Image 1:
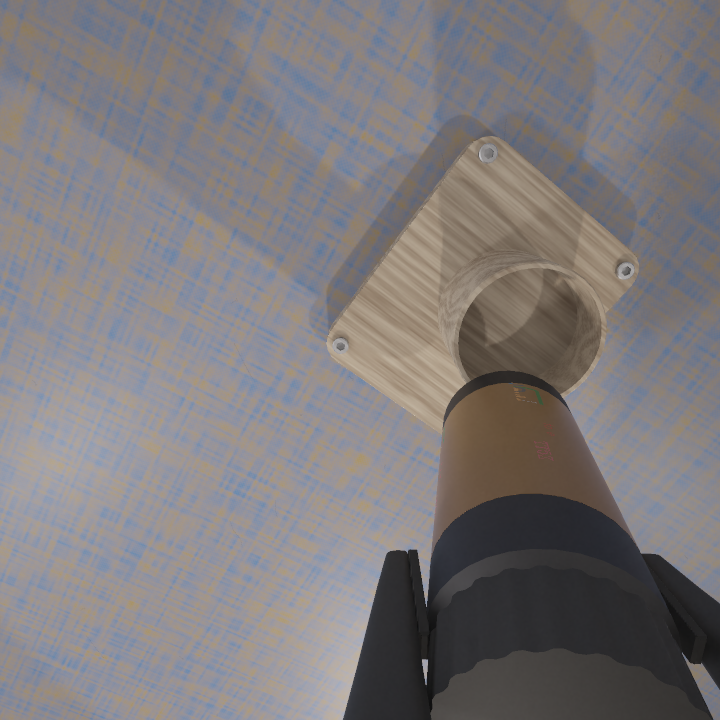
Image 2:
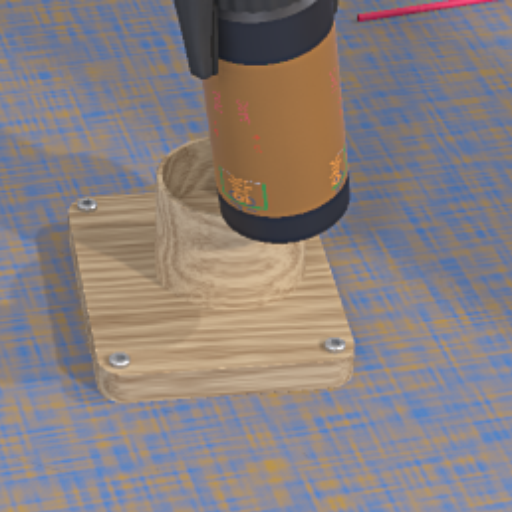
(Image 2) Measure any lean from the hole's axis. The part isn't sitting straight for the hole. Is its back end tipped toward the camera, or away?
Toward
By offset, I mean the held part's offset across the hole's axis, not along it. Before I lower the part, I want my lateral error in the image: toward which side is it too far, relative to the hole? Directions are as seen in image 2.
The right.
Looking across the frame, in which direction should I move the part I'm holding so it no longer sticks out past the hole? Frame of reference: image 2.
To the left.
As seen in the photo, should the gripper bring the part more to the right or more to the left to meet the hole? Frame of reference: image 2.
It should bring it more to the left.
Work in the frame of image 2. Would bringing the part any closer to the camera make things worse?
Yes
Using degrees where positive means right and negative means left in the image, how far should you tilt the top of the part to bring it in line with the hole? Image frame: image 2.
7°
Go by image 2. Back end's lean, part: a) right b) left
b
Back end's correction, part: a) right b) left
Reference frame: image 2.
a
